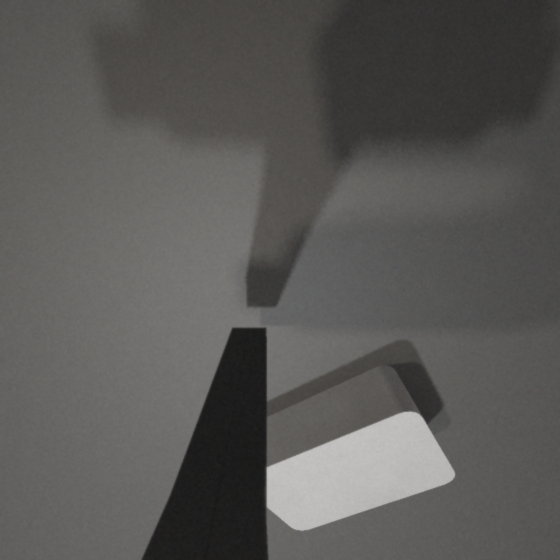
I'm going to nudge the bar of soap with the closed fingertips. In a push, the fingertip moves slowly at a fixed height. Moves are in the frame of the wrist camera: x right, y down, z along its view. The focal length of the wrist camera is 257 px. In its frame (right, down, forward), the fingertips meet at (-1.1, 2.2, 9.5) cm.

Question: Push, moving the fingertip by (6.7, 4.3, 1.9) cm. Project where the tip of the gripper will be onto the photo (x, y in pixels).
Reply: (405, 426)

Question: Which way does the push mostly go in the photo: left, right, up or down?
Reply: right

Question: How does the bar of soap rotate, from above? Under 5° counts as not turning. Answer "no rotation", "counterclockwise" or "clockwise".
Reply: clockwise

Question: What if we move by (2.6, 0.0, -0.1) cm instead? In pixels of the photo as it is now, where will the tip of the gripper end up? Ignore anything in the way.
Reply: (320, 341)

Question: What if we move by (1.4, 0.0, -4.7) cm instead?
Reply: (296, 398)

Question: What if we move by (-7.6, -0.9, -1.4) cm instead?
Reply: (2, 320)

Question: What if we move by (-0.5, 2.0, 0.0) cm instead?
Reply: (236, 395)
